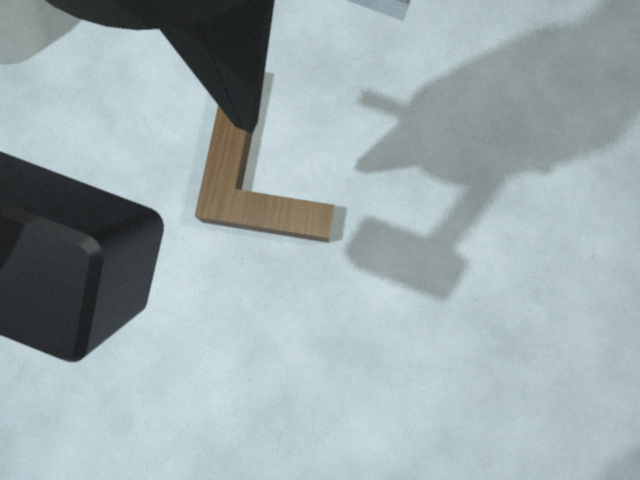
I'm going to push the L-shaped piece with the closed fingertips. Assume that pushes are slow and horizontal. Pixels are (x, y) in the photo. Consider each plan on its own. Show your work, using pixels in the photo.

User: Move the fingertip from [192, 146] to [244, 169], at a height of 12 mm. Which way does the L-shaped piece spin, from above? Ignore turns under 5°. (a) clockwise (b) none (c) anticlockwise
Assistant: Center of mass: [250, 170]
Looking along the push, its line passes 1 mm right of the center of mass.
That leaves almost no lever to turn it.
Answer: b

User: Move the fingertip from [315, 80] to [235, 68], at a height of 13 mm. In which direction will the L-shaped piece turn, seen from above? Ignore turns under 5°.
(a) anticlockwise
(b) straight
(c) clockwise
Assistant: Center of mass: [250, 170]
Looking along the push, its line passes 78 mm right of the center of mass.
Pushing on the right turns it counterclockwise.
Answer: a

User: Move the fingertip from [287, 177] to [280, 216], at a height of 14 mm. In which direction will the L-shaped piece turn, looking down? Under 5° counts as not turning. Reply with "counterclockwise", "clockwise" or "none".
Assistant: Center of mass: [250, 170]
Looking along the push, its line passes 29 mm left of the center of mass.
Pushing on the left turns it clockwise.
Answer: clockwise

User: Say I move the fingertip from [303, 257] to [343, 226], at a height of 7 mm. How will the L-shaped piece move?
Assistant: Center of mass: [250, 170]
Looking along the push, its line passes 76 mm right of the center of mass.
Pushing on the right turns it counterclockwise.
Answer: It slides, and turns counterclockwise by about 10° (seen from above).

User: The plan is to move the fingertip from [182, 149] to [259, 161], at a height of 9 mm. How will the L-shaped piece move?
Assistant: Center of mass: [250, 170]
Looking along the push, its line passes 9 mm left of the center of mass.
Pushing on the left turns it clockwise.
Answer: It slides, and turns clockwise by about 15° (seen from above).
